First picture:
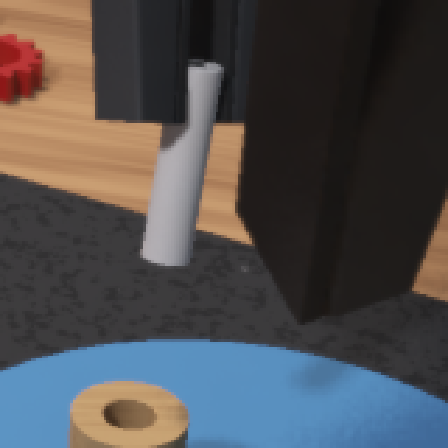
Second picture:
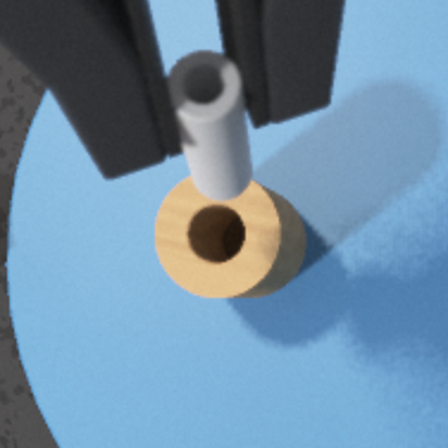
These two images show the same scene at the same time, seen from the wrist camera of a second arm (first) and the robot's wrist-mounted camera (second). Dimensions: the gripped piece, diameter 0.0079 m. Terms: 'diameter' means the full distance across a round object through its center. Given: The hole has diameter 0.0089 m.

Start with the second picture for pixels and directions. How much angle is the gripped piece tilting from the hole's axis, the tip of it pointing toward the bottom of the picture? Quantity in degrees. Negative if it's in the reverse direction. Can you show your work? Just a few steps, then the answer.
Tip at x=222, y=171
30 mm back along its center line: x=204, y=89
If it were straight, that would be at x=162, y=140
The difference has a component of 52.4 px toward the top of the picture
At about 9.49 px/mm, that's 52.4 / 9.49 = 5.5 mm
Its tail end leans asin(5.5 / 30) = 11° that way, so its tip points toward the bottom of the picture
=> 11
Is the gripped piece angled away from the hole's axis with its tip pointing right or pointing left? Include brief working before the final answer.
Tip at x=222, y=171
30 mm back along its center line: x=204, y=89
If it were straight, that would be at x=162, y=140
The difference has a component of 38.8 px right
At about 9.28 px/mm, that's 38.8 / 9.28 = 4.2 mm
Its tail end leans asin(4.2 / 30) = 8° that way, so its tip points left
=> left
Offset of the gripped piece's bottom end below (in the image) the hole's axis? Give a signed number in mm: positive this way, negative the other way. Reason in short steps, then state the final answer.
Tip at x=222, y=171, hole at x=216, y=233
Gap along the axis ≈ 24.9 mm
Pushed straight in, it lands at x=256, y=188
Its miss has a component of 44.7 px toward the top of the picture
Scale that way ≈ 6.62 px/mm
Offset = 44.7 / 6.62 = 6.8 mm
=> -6.8
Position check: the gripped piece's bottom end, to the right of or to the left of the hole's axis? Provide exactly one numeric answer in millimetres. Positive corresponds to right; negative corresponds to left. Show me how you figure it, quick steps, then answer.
Tip at x=222, y=171, hole at x=216, y=233
Gap along the axis ≈ 24.9 mm
Pushed straight in, it lands at x=256, y=188
Its miss has a component of 39.5 px right
Scale that way ≈ 6.5 px/mm
Offset = 39.5 / 6.5 = 6.1 mm
=> 6.1
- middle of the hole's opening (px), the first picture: x=129, y=413
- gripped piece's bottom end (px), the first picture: x=165, y=258
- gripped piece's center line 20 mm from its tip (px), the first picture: x=186, y=136
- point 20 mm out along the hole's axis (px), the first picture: x=139, y=309
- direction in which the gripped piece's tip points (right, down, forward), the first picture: [-0.15, 0.91, 0.38]
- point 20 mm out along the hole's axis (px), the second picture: x=184, y=225
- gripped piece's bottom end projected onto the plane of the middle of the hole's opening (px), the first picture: x=153, y=387
